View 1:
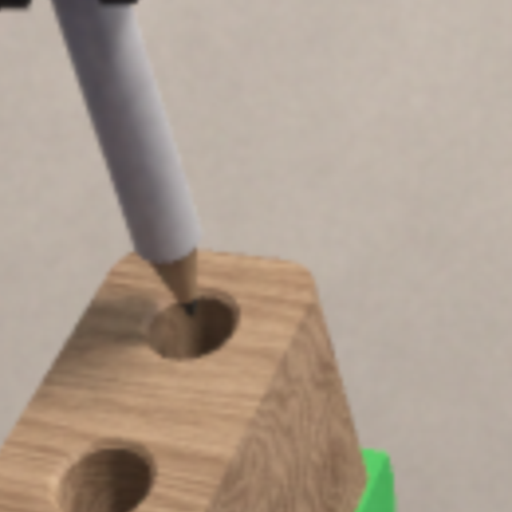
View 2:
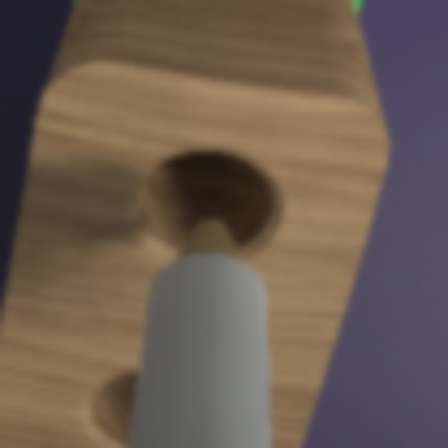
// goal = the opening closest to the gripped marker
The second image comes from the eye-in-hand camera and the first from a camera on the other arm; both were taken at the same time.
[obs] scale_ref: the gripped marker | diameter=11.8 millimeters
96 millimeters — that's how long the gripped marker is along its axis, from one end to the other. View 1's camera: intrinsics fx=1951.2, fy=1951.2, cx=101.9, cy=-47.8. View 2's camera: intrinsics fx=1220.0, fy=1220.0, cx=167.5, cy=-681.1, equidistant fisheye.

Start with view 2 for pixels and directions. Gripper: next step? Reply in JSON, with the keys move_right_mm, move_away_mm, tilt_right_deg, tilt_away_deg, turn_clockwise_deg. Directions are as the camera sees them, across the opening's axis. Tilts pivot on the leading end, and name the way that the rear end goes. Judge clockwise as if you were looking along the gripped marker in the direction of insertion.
{"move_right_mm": -0.7, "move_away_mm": 0.5, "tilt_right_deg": 0, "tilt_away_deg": 0, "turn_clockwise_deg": 0}
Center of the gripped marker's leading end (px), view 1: [192, 314]
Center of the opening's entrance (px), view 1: [189, 323]
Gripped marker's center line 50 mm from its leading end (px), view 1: [117, 84]
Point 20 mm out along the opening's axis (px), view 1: [161, 236]
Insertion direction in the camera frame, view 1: [0.26, 0.82, 0.51]
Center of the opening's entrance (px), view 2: [204, 209]
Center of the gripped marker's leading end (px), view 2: [211, 212]
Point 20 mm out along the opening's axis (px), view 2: [199, 306]
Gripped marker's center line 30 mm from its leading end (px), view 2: [203, 369]
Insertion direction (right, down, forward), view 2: [0.05, 0.17, 0.98]
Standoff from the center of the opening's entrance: 1.5 mm
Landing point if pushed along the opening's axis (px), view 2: [211, 205]
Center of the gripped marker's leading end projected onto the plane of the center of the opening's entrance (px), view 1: [194, 321]

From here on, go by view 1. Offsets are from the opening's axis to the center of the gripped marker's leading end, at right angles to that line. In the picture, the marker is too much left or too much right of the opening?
Too much right

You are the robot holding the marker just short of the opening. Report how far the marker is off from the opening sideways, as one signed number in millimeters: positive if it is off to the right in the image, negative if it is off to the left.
+0.9 mm
